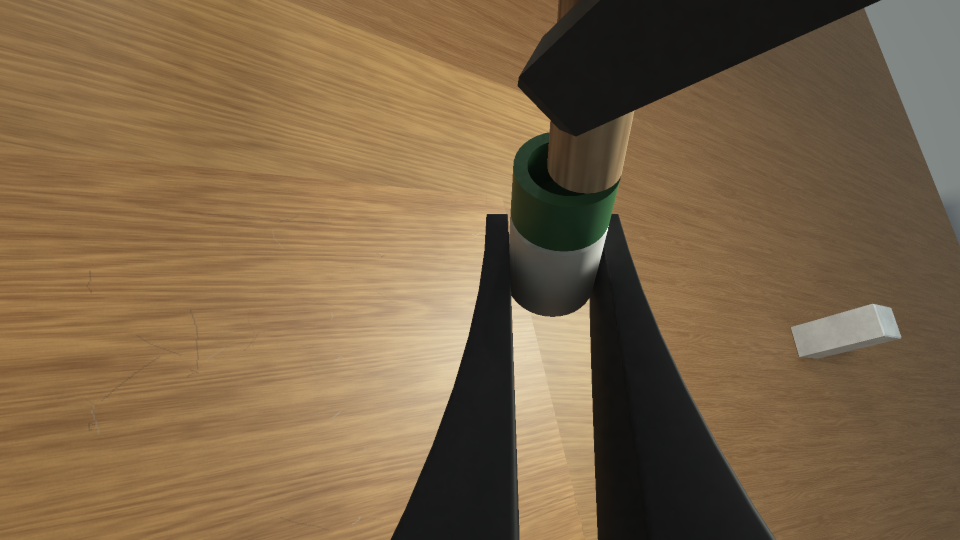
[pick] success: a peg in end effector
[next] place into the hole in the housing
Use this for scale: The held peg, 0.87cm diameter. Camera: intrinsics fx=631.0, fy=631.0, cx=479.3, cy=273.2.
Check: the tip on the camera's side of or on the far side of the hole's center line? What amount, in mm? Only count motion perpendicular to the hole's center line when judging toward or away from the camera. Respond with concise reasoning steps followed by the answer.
Tip at (584, 166), hole at (567, 167)
Gap along the axis ≈ 1.0 mm
Pushed straight in, it lands at (583, 172)
Its miss has a component of 2.6 px towards the camera
Scale that way ≈ 5.92 px/mm
Offset = 2.6 / 5.92 = 0.4 mm
Answer: 0.4 mm to the camera's side
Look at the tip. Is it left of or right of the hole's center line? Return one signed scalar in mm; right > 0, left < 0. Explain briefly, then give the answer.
Tip at (584, 166), hole at (567, 167)
Gap along the axis ≈ 1.0 mm
Pushed straight in, it lands at (583, 172)
Its miss has a component of 17.1 px right
Scale that way ≈ 8.48 px/mm
Offset = 17.1 / 8.48 = 2.0 mm
Answer: +2.0
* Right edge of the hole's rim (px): (606, 172)
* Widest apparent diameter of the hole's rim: 80 px
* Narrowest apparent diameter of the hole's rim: 55 px
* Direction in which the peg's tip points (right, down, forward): [0.04, 0.59, 0.81]
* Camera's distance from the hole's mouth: 7.7 cm
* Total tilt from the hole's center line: 2°
